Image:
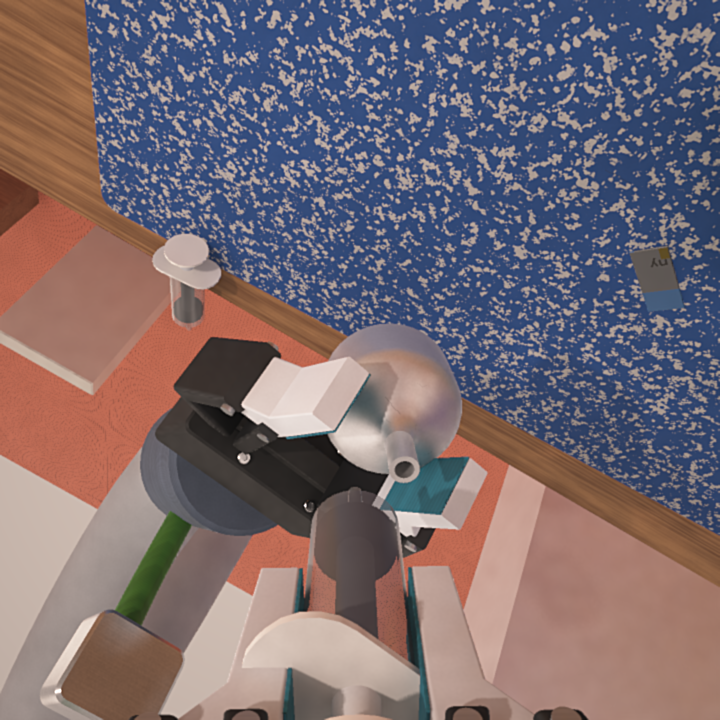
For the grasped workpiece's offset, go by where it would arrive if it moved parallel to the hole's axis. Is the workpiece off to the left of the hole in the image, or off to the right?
It's off to the left.
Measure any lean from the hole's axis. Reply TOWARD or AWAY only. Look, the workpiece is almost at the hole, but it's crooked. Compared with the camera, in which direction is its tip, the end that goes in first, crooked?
AWAY
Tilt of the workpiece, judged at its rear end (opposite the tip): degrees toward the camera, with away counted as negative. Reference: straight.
2°
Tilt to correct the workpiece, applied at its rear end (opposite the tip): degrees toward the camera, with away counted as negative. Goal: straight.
-2°
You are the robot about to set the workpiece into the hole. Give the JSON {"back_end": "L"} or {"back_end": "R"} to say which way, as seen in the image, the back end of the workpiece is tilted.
{"back_end": "L"}
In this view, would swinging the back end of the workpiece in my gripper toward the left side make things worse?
Yes
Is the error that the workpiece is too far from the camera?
Yes
